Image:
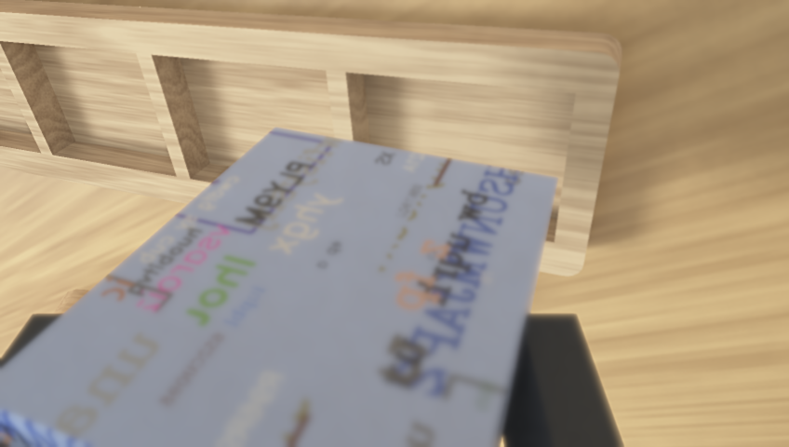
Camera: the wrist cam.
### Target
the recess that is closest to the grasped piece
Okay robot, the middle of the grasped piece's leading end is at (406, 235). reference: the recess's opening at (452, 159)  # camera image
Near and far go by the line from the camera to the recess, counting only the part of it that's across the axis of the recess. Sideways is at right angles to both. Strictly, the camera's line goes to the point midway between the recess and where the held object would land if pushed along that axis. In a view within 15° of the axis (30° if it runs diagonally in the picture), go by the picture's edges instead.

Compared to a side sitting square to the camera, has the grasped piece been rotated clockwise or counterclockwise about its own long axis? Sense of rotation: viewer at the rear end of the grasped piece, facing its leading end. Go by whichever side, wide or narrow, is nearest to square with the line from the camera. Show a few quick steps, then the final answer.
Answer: Across its leading end, its midline runs from (288, 209) to (540, 265)
Square to the camera, that would run from (291, 171) to (522, 300)
So it's rolled about 22° counterclockwise
So: Counterclockwise

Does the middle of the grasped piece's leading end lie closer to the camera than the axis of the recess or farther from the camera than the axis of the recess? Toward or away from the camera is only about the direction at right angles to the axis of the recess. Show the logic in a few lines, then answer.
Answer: Leading end at (406, 235), recess at (452, 159)
Gap along the axis ≈ 26.7 mm
Pushed straight in, it lands at (455, 150)
Its miss has a component of 9.7 px closer to the camera
Scale that way ≈ 4.64 px/mm
Offset = 9.7 / 4.64 = 2.1 mm
So: Closer

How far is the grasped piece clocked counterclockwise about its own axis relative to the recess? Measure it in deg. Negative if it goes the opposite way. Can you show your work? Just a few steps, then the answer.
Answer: Across its leading end, its midline runs from (288, 209) to (540, 265)
Matched to the recess, that would run from (289, 214) to (541, 259)
So it's rolled about 3° clockwise
So: -3

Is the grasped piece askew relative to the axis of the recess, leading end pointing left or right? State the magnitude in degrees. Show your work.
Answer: Leading end at (406, 235)
30 mm back along its center line: (314, 399)
If it were straight, that would be at (311, 398)
The difference has a component of 3.3 px right
At about 9.36 px/mm, that's 3.3 / 9.36 = 0.4 mm
Its rear end leans asin(0.4 / 30) = 1° that way, so its leading end points left
So: 1° left
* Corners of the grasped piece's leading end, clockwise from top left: (276, 126), (558, 176), (525, 335), (298, 276)
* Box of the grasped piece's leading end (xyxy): [276, 126, 558, 335]
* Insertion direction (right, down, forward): [0.35, -0.57, 0.74]
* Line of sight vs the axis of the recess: 33°
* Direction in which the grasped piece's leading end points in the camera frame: [0.34, -0.57, 0.75]
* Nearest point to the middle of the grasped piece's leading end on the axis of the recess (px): (402, 245)
